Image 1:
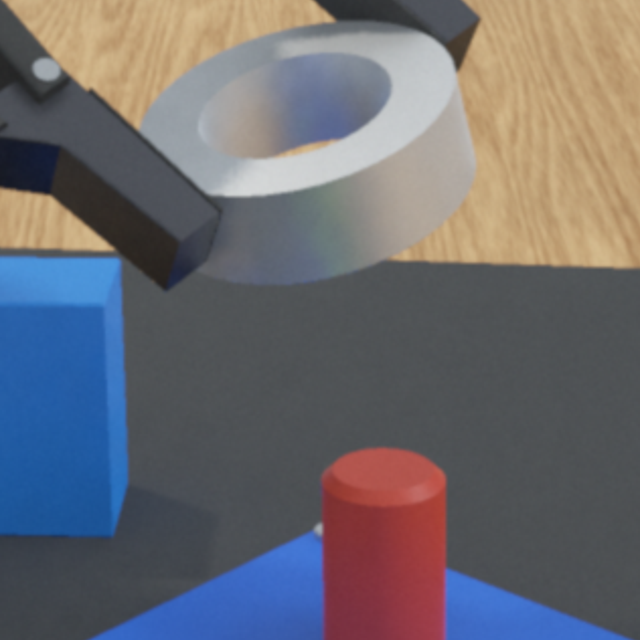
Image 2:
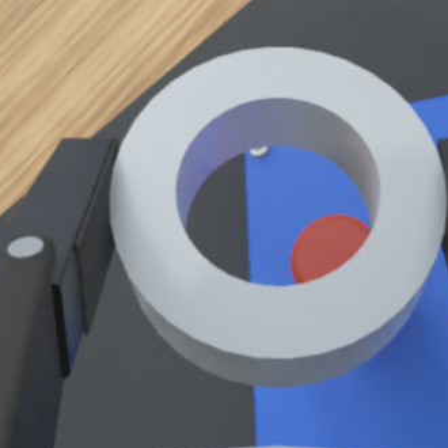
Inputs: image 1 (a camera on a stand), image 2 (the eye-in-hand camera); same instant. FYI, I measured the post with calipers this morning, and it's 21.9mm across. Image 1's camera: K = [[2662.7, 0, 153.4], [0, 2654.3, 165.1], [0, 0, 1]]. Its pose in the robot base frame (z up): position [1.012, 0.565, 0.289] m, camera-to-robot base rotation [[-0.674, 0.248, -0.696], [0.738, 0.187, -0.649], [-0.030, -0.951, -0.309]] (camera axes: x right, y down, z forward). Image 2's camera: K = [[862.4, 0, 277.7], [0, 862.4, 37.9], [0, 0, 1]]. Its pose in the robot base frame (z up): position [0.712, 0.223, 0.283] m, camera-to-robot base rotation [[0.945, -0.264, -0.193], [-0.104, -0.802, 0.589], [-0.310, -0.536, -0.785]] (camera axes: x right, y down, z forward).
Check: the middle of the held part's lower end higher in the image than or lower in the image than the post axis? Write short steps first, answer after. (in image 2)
Leading end at (278, 228), post at (332, 255)
Gap along the axis ≈ 49.3 mm
Pushed straight on, it lands at (345, 307)
Its miss has a component of 53.8 px toward the bottom of the picture
Scale that way ≈ 4.25 px/mm
Offset = 53.8 / 4.25 = 12.7 mm
So: lower
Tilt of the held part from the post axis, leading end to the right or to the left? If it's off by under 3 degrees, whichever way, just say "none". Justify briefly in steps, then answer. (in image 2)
Leading end at (278, 228)
10 mm back along its center line: (278, 206)
If it were straight, that would be at (260, 207)
The difference has a component of 17.1 px to the right
At about 5.53 px/mm, that's 17.1 / 5.53 = 3.1 mm
Its tail end leans asin(3.1 / 10) = 18° that way, so its leading end points to the left
So: left
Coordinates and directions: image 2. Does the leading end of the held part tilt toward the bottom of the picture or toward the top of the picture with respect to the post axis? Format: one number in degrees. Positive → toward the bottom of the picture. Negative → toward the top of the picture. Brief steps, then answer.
Leading end at (278, 228)
10 mm back along its center line: (278, 206)
If it were straight, that would be at (260, 207)
The difference has a component of 0.6 px toward the top of the picture
At about 5.41 px/mm, that's 0.6 / 5.41 = 0.1 mm
Its tail end leans asin(0.1 / 10) = 1° that way, so its leading end points toward the bottom of the picture
So: 1
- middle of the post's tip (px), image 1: (383, 469)
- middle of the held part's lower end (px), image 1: (318, 192)
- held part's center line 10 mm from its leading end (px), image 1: (305, 144)
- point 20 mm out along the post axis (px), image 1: (382, 364)
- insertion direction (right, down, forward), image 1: [0.03, 0.95, 0.31]
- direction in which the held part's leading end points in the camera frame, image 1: [0.25, 0.83, 0.49]
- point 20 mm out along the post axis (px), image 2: (308, 223)
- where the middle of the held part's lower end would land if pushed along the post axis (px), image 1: (321, 452)
